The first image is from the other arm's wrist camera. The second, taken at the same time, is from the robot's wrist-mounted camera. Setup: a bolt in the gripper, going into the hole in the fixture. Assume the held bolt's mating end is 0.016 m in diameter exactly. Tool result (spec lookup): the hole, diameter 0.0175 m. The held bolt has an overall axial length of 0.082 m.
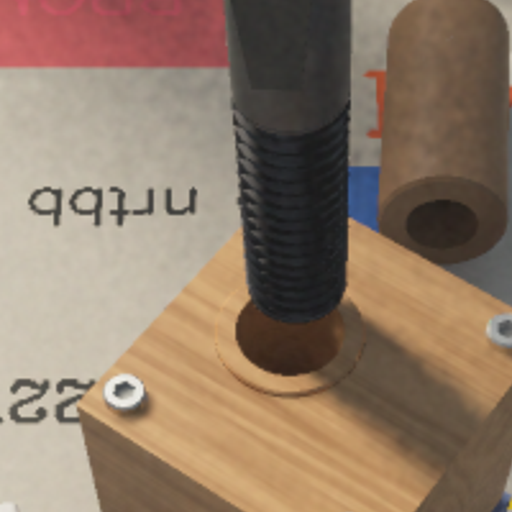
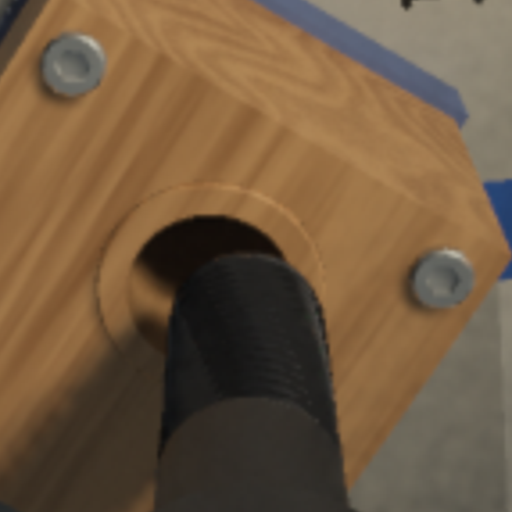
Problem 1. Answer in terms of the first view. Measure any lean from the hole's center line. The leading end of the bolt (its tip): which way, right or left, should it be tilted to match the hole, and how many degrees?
Left, 2°

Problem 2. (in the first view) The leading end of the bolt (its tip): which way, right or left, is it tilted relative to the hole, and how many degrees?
Right, 2°

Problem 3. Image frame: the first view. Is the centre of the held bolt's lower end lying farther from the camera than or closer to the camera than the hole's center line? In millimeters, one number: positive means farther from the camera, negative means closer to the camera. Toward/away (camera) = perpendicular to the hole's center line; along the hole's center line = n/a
4

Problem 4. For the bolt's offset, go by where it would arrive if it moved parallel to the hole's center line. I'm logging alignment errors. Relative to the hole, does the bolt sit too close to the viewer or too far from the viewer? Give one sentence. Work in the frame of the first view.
It sits too far from the viewer.

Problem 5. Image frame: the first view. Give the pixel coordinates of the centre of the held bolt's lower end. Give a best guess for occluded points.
(296, 285)

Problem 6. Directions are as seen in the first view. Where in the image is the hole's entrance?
(289, 330)

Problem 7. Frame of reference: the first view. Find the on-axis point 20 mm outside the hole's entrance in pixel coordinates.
(291, 247)

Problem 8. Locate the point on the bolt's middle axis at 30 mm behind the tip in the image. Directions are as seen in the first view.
(292, 146)

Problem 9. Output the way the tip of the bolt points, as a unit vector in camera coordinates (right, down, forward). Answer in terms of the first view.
[0.03, 0.43, 0.90]

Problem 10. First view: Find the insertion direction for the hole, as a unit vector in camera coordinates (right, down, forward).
[-0.01, 0.43, 0.90]

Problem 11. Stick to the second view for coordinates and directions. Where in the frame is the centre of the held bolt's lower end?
(246, 321)

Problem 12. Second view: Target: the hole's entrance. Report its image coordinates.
(210, 292)

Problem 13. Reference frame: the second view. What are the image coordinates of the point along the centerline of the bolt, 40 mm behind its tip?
(250, 480)

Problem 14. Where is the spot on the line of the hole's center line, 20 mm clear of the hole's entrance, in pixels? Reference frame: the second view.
(209, 365)

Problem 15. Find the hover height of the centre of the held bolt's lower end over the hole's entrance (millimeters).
7 mm

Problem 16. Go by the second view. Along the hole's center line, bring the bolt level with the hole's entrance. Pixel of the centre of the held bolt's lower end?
(246, 298)

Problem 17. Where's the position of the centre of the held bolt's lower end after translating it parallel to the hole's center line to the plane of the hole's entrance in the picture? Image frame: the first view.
(296, 311)
